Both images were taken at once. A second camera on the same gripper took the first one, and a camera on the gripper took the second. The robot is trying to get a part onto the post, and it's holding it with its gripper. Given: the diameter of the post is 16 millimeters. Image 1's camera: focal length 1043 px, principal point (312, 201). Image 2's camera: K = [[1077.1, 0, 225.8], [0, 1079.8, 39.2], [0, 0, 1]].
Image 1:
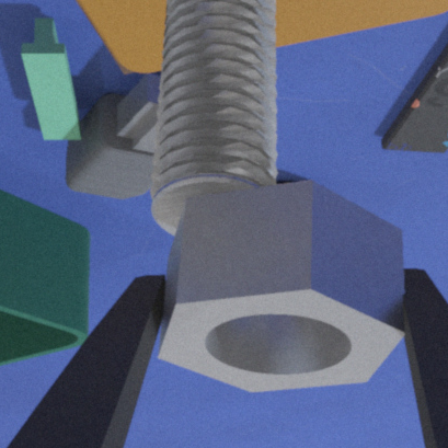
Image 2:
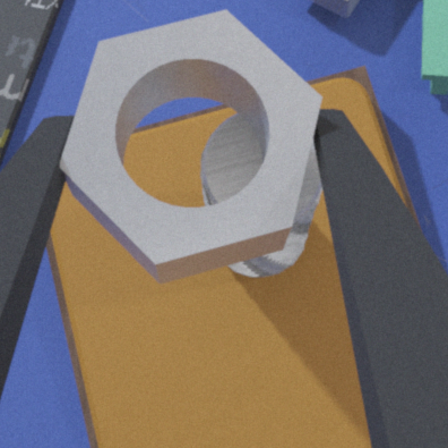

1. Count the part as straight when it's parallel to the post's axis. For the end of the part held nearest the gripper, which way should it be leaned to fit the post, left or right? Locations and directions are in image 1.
right

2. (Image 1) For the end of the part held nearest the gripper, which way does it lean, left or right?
left

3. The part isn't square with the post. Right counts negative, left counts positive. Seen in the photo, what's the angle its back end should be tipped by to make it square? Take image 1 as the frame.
-2°

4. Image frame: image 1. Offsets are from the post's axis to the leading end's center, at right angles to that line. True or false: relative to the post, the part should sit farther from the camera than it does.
True

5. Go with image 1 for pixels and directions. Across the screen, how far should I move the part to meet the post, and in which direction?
8.5 mm to the left

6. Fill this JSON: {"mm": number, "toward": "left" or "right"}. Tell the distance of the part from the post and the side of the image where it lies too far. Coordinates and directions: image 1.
{"mm": 8.5, "toward": "right"}

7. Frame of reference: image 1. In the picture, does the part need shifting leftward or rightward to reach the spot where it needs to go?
It needs shifting leftward.
